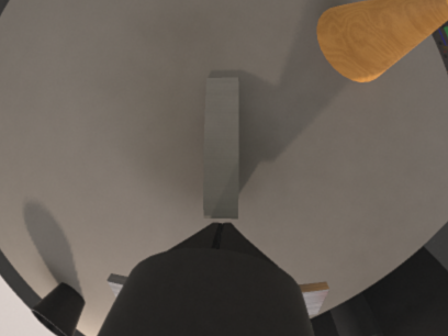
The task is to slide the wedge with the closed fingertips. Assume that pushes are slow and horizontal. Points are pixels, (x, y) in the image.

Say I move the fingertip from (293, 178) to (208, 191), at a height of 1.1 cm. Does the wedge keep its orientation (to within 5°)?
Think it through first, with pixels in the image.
In the image, it goes mostly left.
The center of mass is at (222, 160).
The push's line passes below the center of mass.
Pushing left, below the center of mass, turns it clockwise.
Answer: No
